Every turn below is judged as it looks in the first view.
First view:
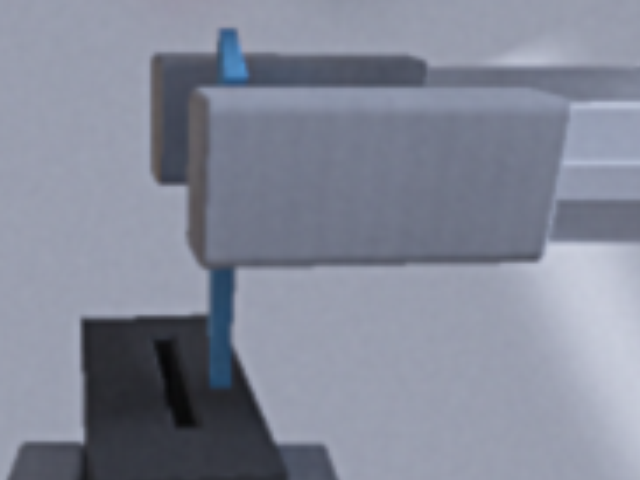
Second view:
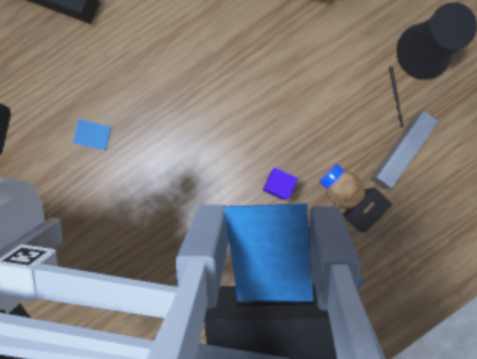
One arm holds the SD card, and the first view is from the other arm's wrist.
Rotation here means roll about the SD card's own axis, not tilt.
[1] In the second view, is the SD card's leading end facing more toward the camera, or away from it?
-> away

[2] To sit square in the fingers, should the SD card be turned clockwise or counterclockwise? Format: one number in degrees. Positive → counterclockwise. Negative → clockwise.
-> 8

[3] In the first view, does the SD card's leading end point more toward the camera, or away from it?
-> away

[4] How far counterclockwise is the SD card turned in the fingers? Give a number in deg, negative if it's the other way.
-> -8
